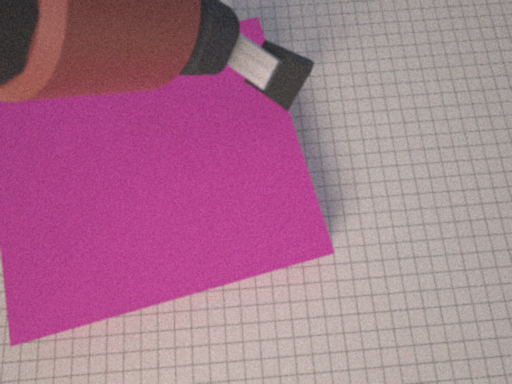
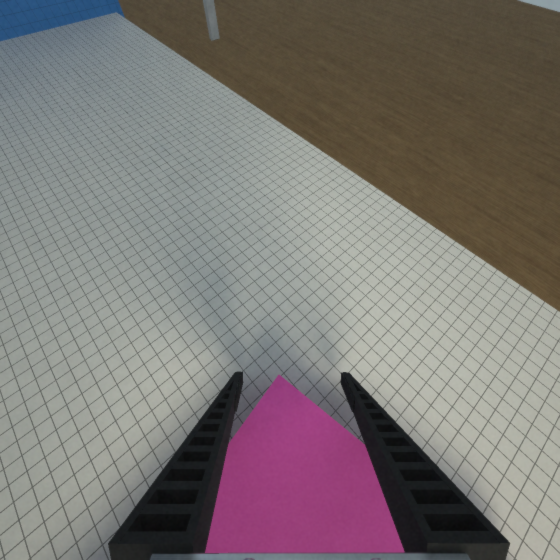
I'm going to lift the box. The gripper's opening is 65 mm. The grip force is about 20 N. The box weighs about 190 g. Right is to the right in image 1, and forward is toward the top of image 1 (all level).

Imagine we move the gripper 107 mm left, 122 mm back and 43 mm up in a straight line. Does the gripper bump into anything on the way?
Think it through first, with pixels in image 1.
Path of the gripper's tip: (267, 38) to (50, 197)
Height above the table: 12 mm to 55 mm
After 18 mm, a finger hits the box at (279, 85).
Answer: Yes
